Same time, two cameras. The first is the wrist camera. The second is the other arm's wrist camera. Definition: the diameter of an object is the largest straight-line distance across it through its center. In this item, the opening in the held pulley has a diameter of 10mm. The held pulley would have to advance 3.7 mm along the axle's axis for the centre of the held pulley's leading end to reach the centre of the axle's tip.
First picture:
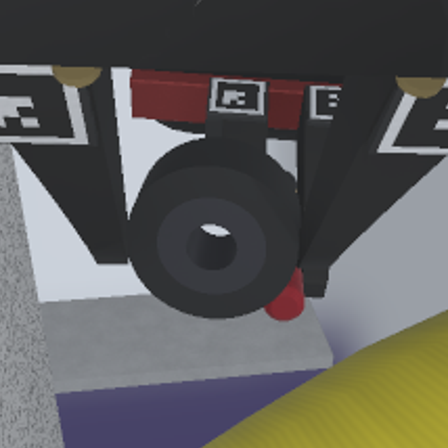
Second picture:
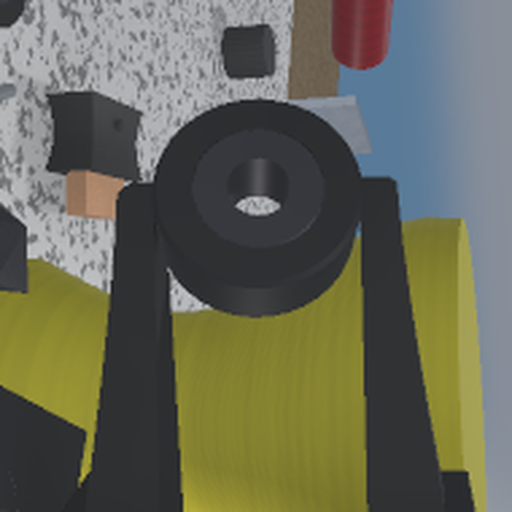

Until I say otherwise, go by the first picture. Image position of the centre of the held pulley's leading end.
[219, 214]
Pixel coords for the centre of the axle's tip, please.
[284, 307]
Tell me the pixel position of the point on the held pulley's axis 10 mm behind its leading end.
[213, 238]
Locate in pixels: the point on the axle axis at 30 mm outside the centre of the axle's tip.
[289, 388]
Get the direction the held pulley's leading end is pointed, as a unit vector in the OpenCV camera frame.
[0.12, -0.64, 0.76]
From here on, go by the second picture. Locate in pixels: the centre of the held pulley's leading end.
[258, 186]
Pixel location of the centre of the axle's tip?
[359, 53]
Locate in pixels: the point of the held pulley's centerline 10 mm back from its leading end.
[257, 213]
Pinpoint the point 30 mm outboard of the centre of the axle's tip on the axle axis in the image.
[354, 149]
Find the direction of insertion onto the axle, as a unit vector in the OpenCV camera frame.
[0.00, -0.56, -0.83]
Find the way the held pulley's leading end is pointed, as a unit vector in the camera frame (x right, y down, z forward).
[0.07, -0.51, -0.86]
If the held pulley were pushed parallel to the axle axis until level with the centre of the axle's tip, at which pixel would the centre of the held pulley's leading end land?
[257, 173]
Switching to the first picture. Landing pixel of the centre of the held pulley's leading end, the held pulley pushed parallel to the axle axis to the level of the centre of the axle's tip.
[219, 206]
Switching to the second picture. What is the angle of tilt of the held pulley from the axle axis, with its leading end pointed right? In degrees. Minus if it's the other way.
3.8
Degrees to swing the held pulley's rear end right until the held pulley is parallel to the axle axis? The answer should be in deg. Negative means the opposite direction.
3.8
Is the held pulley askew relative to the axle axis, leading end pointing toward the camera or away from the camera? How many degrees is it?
Toward, 3.5 degrees
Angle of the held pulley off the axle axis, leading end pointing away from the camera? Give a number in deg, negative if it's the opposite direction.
-3.5
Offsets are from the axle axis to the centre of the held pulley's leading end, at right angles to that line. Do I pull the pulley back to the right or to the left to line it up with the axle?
right
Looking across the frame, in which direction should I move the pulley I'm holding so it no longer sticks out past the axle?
To the right.
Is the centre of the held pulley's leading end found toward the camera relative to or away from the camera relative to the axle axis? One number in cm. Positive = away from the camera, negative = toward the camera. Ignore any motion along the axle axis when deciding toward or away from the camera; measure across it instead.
-2.33
